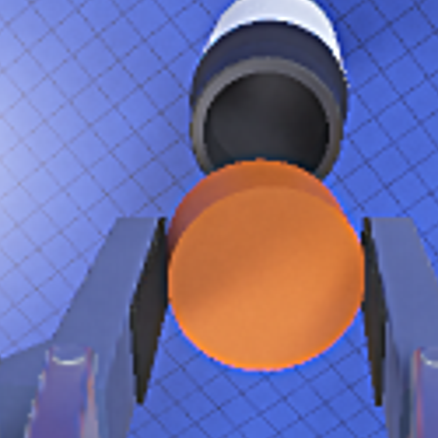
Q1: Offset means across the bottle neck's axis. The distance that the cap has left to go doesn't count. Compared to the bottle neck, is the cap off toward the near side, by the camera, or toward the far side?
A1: Toward the far side, 21.3 mm.
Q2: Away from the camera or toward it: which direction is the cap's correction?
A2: Toward the camera.
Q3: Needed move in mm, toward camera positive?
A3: 21.3 mm
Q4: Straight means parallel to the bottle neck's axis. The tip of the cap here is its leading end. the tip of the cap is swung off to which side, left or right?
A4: left
